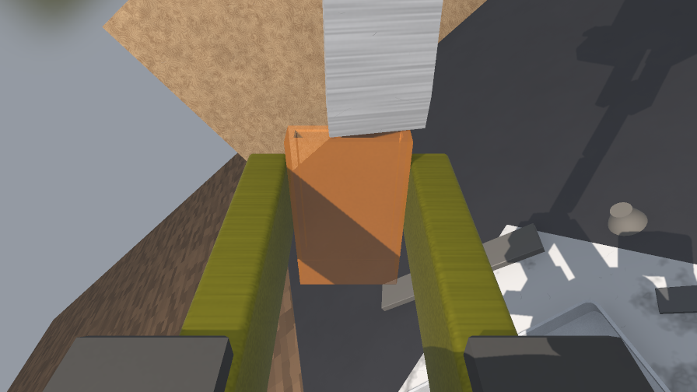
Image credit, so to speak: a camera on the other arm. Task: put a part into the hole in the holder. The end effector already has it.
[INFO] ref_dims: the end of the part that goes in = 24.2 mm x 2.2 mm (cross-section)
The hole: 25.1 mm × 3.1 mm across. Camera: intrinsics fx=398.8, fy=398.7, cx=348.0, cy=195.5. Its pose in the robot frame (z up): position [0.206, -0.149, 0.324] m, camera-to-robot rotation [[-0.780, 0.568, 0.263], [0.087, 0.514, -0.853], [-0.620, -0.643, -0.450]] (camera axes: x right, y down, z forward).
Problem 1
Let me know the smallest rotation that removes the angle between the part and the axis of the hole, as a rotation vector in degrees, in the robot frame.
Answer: [-3, 0, -2]
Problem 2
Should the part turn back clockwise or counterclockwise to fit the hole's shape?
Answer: clockwise
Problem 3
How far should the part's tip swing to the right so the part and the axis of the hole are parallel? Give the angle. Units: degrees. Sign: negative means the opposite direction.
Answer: 0
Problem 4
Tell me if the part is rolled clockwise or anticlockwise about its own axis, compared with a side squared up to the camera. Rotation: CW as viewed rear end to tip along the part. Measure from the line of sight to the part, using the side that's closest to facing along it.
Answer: anticlockwise
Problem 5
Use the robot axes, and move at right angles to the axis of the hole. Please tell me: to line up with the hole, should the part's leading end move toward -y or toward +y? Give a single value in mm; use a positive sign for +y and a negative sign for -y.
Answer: -0.3
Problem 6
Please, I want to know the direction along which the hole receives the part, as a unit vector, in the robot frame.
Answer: [0.61, -0.13, -0.78]
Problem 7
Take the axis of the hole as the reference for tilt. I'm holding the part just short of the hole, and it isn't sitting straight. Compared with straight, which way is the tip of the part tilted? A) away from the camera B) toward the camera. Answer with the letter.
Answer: B
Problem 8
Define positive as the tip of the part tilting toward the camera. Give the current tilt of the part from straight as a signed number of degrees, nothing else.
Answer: 3
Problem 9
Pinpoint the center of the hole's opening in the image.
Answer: (348, 133)
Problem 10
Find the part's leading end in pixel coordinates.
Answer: (377, 131)
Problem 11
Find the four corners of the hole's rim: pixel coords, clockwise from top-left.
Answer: (296, 130), (400, 130), (401, 136), (295, 136)
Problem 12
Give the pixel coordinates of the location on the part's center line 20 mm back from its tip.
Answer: (381, 45)
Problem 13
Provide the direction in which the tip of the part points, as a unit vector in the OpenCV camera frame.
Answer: [0.00, 0.82, 0.57]
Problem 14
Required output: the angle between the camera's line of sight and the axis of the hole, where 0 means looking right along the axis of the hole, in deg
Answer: 60 degrees
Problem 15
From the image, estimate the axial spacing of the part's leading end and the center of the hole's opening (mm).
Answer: 0.3 mm
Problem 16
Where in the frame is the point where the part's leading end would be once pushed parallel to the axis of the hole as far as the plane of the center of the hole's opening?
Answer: (377, 132)
